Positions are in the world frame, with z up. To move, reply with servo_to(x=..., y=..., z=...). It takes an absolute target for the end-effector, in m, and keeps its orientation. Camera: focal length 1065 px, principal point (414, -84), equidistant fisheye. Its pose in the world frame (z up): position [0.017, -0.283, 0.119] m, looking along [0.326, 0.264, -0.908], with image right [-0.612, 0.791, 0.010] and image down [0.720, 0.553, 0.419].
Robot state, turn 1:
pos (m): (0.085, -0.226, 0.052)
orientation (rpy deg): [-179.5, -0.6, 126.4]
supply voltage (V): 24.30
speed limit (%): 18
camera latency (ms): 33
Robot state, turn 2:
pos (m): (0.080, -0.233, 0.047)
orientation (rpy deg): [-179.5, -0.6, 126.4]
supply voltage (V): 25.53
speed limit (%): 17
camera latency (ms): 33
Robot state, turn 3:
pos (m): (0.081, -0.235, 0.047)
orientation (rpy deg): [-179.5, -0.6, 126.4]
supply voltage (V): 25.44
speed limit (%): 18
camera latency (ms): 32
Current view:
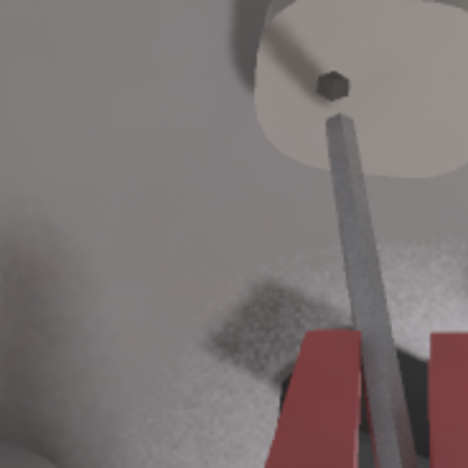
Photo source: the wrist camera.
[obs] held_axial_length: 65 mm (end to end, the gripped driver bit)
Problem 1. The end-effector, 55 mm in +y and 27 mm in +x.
servo_to(x=0.108, y=-0.180, z=0.047)
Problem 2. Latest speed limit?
18%
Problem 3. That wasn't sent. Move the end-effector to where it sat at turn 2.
servo_to(x=0.080, y=-0.233, z=0.047)
